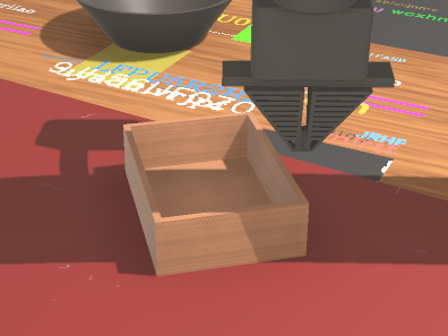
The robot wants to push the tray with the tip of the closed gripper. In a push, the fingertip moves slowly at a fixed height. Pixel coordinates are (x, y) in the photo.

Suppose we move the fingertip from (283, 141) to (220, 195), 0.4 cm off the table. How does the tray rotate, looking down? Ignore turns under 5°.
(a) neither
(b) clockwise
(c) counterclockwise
c
